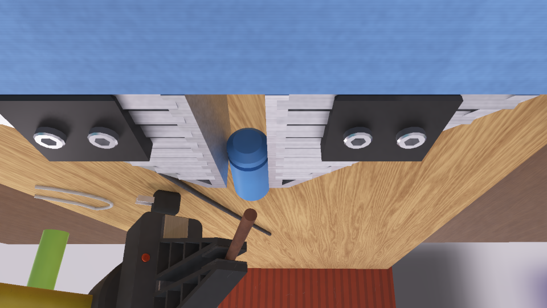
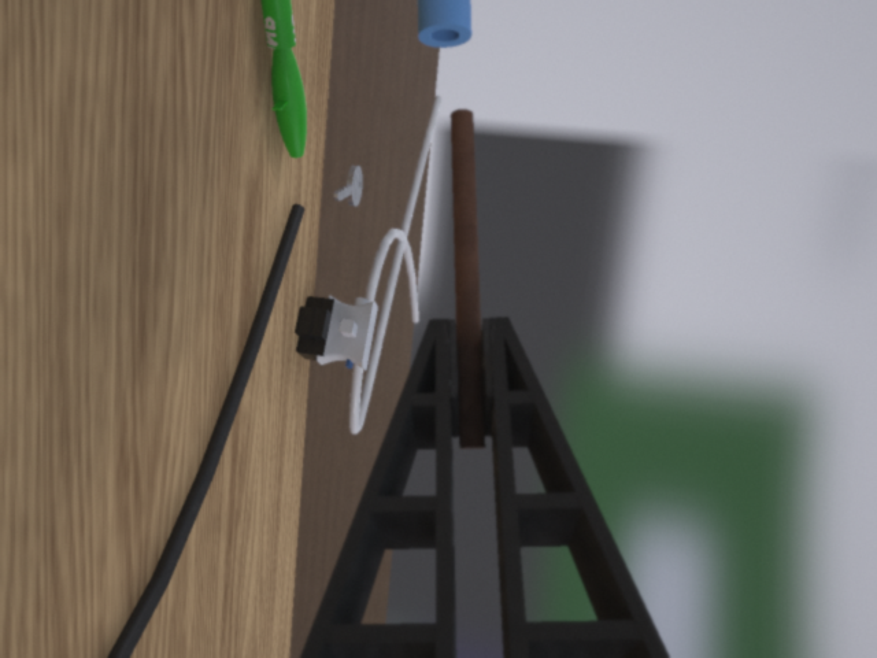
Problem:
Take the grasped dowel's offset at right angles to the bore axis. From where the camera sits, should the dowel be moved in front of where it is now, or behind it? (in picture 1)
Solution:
behind

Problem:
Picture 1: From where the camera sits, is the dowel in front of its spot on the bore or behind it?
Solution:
in front

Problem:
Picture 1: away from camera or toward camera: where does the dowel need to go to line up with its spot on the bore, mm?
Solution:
away from camera, 3 mm

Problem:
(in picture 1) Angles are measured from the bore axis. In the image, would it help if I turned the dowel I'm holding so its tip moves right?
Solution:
No

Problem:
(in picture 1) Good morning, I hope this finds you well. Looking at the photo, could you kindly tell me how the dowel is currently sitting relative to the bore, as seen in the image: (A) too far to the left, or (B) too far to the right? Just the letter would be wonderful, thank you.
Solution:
A
